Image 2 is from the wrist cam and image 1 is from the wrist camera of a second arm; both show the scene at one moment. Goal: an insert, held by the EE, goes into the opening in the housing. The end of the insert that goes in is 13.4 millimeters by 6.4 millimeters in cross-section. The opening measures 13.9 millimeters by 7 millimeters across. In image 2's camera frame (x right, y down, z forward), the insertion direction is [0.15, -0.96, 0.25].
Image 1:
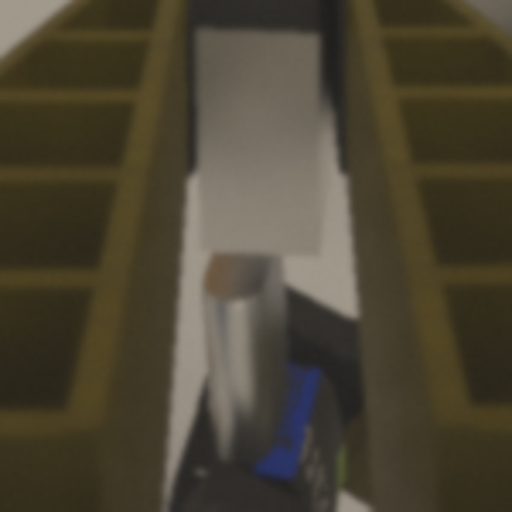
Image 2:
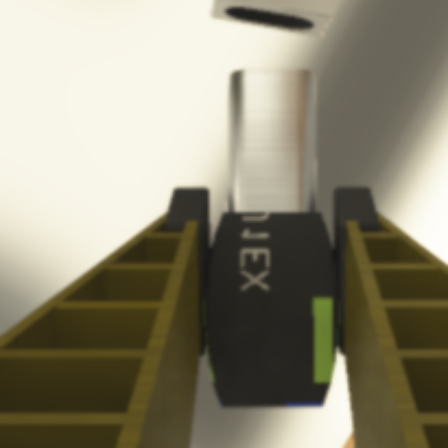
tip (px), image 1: (242, 254)
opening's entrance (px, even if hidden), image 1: (271, 199)
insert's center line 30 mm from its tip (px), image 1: (256, 467)
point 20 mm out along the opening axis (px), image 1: (273, 373)
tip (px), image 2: (271, 73)
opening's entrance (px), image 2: (269, 18)
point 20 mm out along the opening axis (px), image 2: (249, 146)
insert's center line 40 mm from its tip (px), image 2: (272, 343)
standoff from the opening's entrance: 7.7 mm
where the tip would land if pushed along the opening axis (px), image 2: (278, 26)
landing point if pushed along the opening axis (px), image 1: (240, 186)
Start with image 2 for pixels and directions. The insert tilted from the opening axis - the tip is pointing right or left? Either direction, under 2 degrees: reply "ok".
left
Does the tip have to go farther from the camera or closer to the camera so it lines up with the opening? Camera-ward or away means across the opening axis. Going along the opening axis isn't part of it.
closer
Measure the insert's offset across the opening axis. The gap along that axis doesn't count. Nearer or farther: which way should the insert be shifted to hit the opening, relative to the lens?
Nearer
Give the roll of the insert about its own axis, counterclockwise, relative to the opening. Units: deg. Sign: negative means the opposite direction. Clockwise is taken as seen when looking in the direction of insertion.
7.0
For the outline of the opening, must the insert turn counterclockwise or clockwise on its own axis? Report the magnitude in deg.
clockwise, 7.0 degrees
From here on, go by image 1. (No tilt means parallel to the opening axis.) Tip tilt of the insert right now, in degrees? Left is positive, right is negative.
+1.8°
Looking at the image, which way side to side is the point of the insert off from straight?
Left
